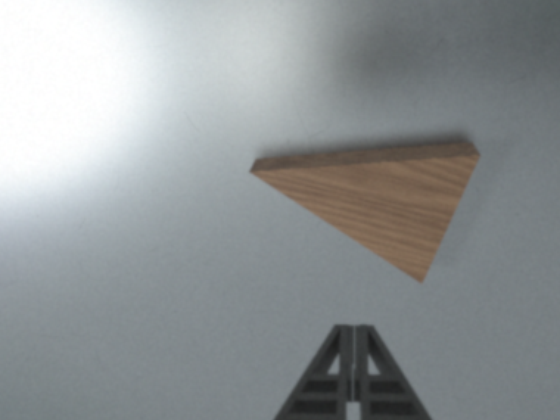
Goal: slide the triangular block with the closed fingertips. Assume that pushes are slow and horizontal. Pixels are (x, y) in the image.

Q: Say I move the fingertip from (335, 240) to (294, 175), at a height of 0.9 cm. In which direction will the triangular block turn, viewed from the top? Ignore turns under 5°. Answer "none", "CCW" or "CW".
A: CW
